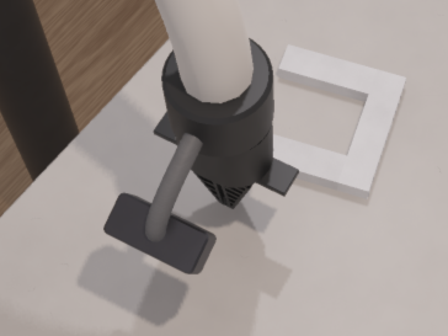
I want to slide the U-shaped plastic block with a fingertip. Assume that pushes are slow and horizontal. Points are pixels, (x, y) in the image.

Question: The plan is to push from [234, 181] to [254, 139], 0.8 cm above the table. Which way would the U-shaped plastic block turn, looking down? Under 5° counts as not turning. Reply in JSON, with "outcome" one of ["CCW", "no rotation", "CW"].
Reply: {"outcome": "CW"}
